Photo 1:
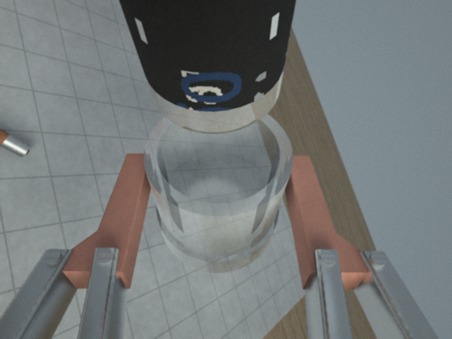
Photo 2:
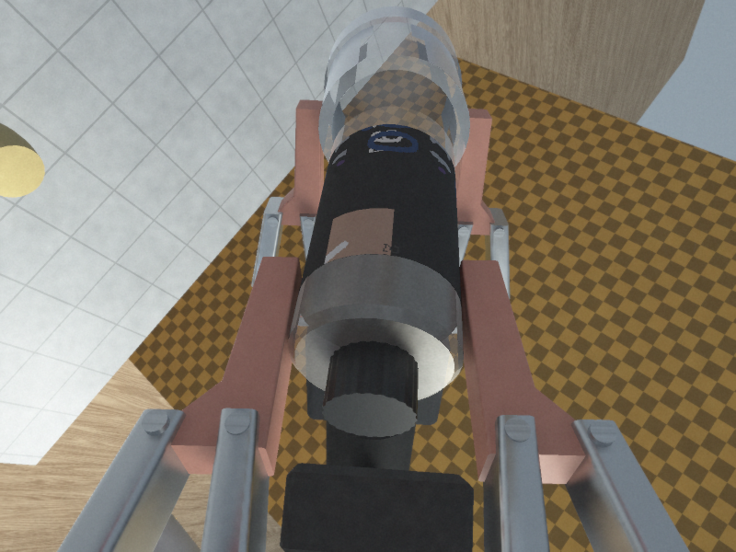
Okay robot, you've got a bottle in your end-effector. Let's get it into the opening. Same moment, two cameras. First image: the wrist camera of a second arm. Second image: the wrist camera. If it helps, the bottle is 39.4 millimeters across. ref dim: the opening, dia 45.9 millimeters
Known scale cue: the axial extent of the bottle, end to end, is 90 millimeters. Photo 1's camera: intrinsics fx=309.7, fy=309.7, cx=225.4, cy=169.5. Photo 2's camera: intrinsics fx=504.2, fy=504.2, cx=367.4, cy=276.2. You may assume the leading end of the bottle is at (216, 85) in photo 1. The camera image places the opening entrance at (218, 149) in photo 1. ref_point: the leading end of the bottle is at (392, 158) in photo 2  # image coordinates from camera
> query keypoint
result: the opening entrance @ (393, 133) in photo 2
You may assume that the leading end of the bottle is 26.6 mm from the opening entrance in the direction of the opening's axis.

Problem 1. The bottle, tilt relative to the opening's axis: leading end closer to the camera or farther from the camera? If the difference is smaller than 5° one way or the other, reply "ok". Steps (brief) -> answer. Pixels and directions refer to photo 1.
If it were straight, the bottle would be seen about 51° from end-on
It's seen about 44° from end-on
Its rear end leans 51 - 44 = 7° closer to the camera, so its leading end points farther from the camera
So: farther
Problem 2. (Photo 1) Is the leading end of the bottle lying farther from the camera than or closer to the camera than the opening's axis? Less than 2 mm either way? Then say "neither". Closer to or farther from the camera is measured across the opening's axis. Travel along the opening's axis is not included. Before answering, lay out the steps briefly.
Photo 1: leading end at (216, 85), opening at (218, 149)
Photo 2: leading end at (392, 158), opening at (393, 133)
Let g be the gap along the axis, d the offset away from photo 1's camera, and s the offset to the right in photo 1
s ≈ -1.0 mm
In photo 1 it looks 19.8 mm out along the axis: 0.63 g + 0.78 d + 0.01 s = 19.8
In photo 2 it looks 7.9 mm out along the axis: 0.44 g - 0.9 d + 0.09 s = 7.9
Solving: g = 26.4 mm, d = 4.0 mm
So: farther
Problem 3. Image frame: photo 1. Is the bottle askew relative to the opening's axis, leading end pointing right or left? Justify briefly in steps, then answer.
Leading end at (216, 85)
20 mm back along its center line: (211, 29)
If it were straight, that would be at (216, 24)
The difference has a component of 4.4 px left
At about 3.89 px/mm, that's 4.4 / 3.89 = 1.1 mm
Its rear end leans asin(1.1 / 20) = 3° that way, so its leading end points right
So: right
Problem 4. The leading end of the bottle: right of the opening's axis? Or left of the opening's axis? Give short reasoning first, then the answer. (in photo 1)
Leading end at (216, 85), opening at (218, 149)
Gap along the axis ≈ 26.6 mm
Pushed straight in, it lands at (216, 141)
Its miss has a component of 2.7 px left
Scale that way ≈ 2.65 px/mm
Offset = 2.7 / 2.65 = 1.0 mm
So: left
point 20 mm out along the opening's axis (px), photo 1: (219, 110)
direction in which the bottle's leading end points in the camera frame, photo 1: [0.03, 0.48, 0.88]
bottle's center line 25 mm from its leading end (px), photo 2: (387, 209)
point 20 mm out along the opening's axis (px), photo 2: (394, 160)
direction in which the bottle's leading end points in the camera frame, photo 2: [0.09, -0.75, 0.66]
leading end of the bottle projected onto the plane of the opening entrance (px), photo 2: (391, 122)
